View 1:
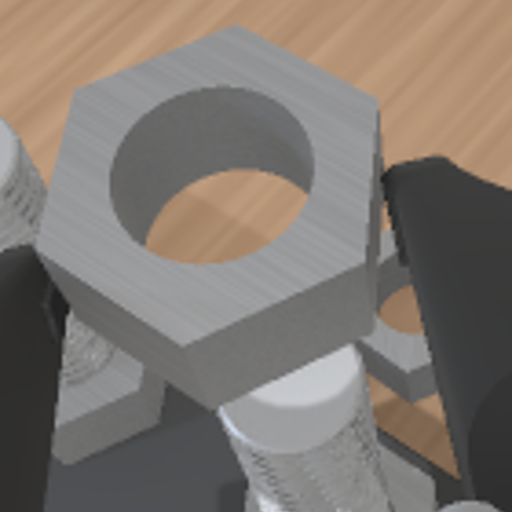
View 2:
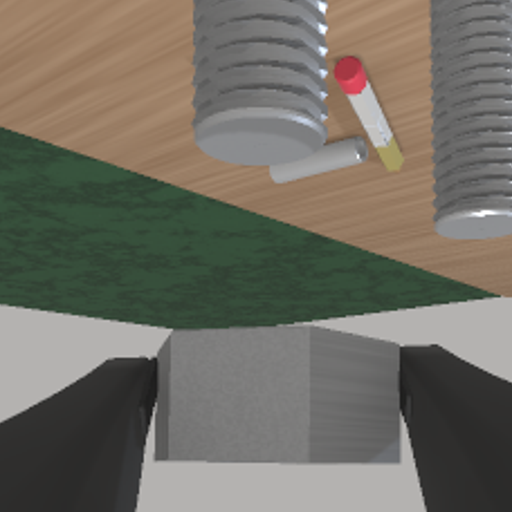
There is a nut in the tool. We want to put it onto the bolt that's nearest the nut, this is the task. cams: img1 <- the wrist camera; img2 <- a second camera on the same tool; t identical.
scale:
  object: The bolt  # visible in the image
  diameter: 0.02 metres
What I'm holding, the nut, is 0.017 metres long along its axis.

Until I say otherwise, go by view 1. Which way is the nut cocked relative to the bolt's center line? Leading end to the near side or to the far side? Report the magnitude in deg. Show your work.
If it were straight, the nut would be seen about 31° from end-on
It's seen about 28° from end-on
Its rear end leans 31 - 28 = 3° to the near side, so its leading end points to the far side
Answer: far side, 3 degrees
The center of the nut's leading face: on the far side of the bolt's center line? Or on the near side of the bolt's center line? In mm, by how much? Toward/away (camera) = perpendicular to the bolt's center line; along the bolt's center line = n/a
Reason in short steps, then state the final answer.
View 1: leading end at (235, 249), bolt at (288, 379)
View 2: leading end at (273, 347), bolt at (260, 143)
Let g be the gap along the axis, d the offset away from view 1's camera, and s the offset to the right in view 1
s ≈ -1.2 mm
In view 1 it looks 15.2 mm out along the axis: 0.42 g + 0.91 d + 0.01 s = 15.2
In view 2 it looks 28.5 mm out along the axis: 0.93 g + 0.37 d + 0.06 s = 28.5
Solving: g = 29.5 mm, d = 3.1 mm
Answer: far side, 3.1 mm
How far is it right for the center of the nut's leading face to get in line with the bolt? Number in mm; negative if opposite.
1.2
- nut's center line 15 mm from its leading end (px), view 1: (215, 181)
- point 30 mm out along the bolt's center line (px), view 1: (253, 267)
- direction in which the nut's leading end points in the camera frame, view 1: [0.04, 0.58, 0.82]
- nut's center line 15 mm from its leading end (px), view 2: (271, 448)
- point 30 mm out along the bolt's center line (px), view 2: (261, 348)
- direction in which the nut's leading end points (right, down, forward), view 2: [0.01, -1.00, 0.09]
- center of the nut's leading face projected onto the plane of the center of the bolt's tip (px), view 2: (272, 151)
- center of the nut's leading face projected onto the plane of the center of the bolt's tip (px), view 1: (272, 360)
